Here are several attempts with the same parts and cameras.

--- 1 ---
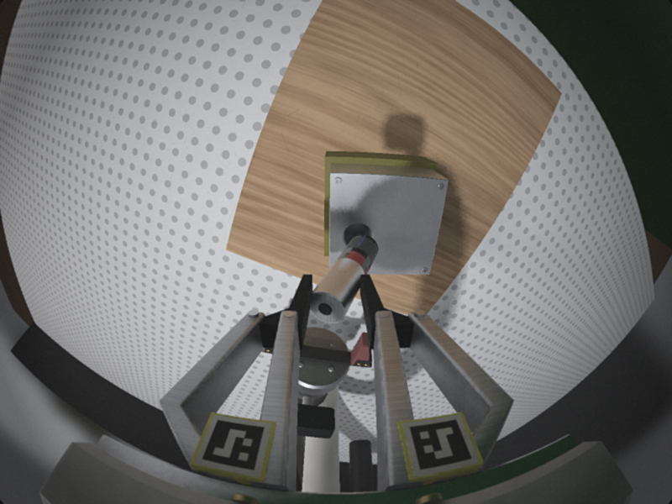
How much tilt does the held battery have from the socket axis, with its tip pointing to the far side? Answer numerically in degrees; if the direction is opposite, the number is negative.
+5
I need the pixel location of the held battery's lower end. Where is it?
(364, 247)
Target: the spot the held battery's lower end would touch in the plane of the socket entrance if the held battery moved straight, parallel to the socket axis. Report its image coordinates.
(362, 236)

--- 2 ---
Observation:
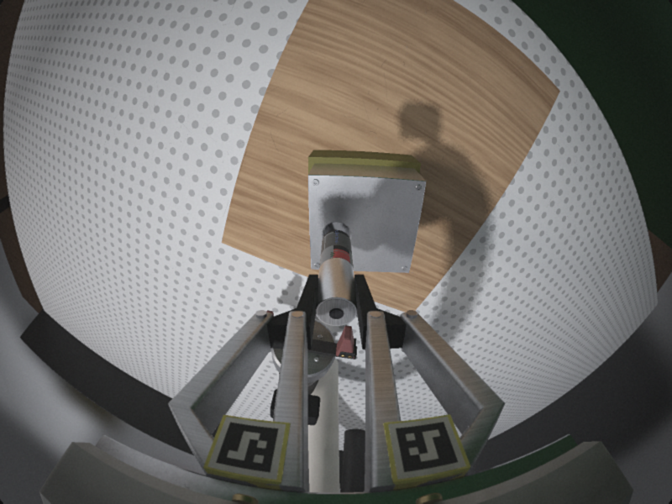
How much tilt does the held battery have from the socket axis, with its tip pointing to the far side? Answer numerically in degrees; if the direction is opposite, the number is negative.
0
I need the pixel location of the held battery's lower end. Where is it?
(336, 242)
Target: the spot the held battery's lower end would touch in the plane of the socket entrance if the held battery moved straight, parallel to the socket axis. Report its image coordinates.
(337, 228)

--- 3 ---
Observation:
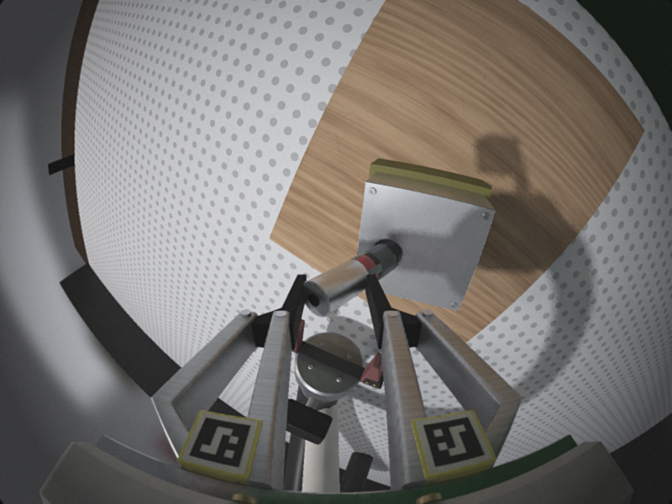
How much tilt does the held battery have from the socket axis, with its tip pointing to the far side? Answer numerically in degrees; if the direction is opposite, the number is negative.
0
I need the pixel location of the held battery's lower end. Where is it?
(385, 257)
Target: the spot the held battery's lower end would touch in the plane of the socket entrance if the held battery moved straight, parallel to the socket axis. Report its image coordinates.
(386, 253)

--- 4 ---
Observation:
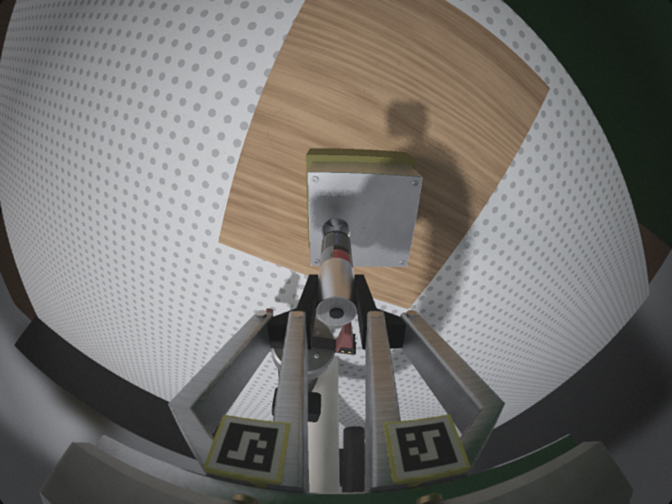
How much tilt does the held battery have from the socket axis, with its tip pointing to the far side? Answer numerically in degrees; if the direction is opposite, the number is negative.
+1
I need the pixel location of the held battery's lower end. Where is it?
(336, 243)
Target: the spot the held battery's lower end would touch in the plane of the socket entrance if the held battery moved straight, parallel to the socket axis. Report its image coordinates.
(336, 225)

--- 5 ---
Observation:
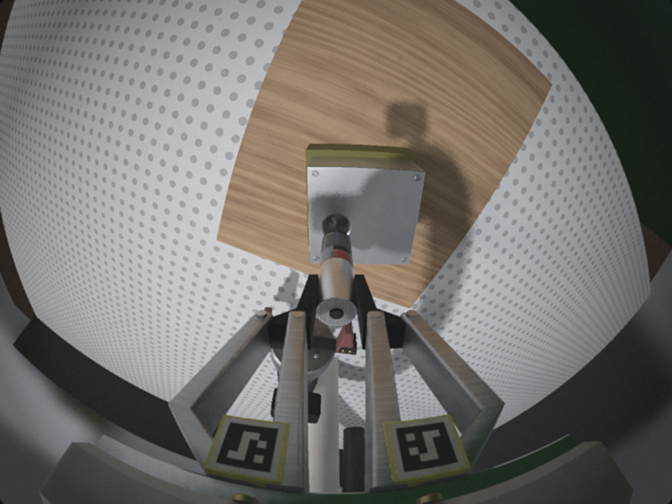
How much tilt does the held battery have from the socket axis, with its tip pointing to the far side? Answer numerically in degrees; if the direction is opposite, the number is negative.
0
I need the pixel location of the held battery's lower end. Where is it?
(336, 242)
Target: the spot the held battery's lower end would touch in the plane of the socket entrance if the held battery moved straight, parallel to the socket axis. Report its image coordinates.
(336, 227)

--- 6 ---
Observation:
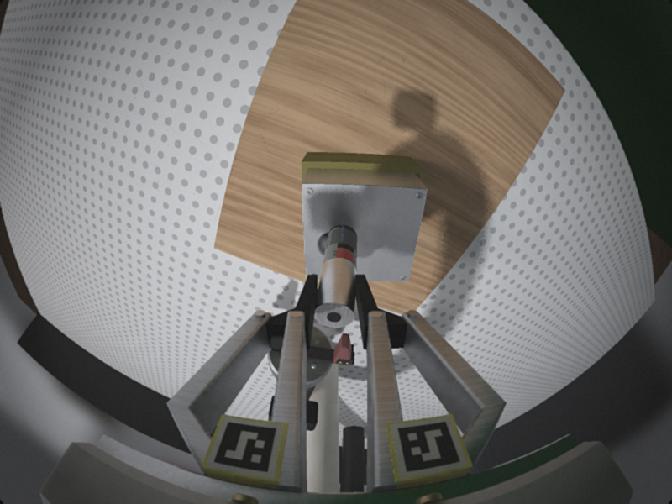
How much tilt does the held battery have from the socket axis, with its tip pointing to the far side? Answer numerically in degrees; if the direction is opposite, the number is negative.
-5
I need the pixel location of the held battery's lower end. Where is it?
(342, 237)
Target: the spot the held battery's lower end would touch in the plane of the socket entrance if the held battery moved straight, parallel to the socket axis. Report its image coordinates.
(342, 230)

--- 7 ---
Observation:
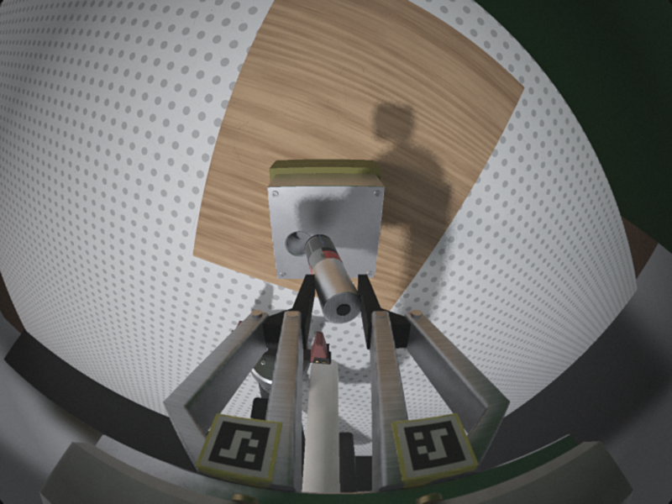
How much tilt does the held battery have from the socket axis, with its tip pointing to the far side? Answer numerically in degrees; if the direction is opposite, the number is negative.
+4
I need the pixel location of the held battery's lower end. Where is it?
(318, 247)
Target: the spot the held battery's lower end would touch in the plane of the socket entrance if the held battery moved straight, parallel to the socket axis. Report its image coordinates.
(318, 232)

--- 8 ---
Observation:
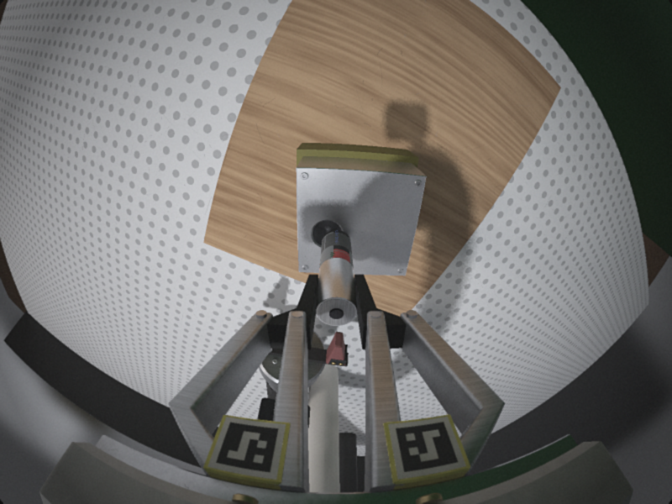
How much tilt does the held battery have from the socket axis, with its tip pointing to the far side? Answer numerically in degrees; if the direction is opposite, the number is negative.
0
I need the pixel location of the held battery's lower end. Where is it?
(336, 242)
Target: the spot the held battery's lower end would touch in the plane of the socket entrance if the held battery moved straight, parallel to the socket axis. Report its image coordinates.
(336, 238)
